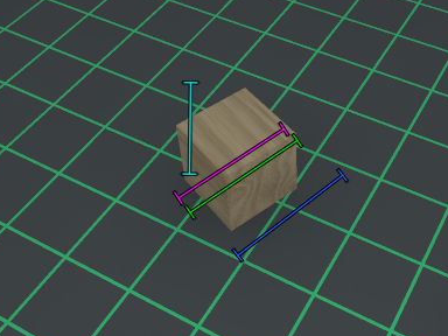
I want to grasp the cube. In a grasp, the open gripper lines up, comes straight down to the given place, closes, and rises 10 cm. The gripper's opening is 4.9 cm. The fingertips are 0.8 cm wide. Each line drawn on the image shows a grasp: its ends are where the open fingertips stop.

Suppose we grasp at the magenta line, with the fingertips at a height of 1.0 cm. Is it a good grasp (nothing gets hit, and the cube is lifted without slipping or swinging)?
Yes.
